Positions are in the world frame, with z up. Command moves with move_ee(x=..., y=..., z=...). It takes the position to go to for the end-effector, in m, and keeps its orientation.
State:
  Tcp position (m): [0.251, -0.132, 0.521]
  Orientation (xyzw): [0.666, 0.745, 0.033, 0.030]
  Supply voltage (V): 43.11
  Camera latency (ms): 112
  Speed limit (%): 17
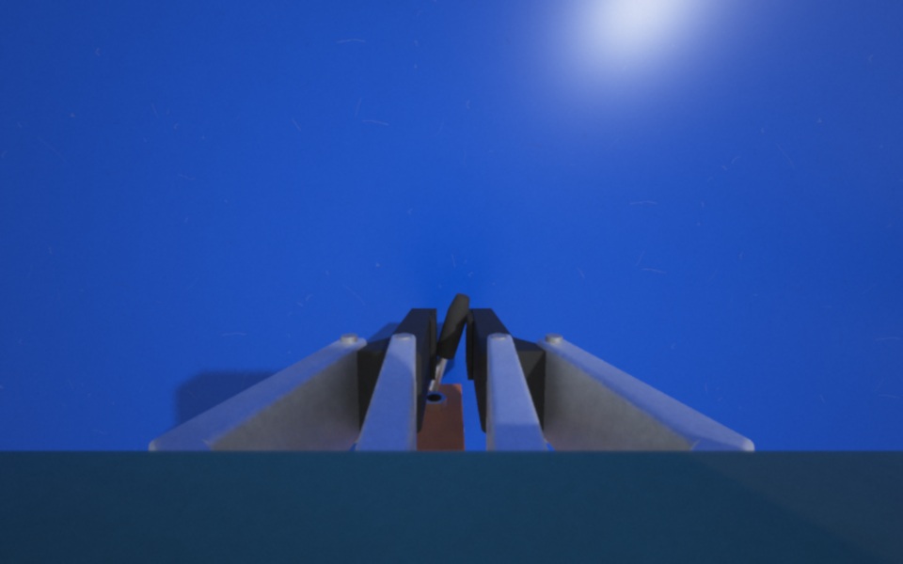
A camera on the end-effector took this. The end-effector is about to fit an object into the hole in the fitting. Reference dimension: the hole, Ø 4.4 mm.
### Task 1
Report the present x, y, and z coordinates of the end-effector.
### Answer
[0.251, -0.132, 0.521]
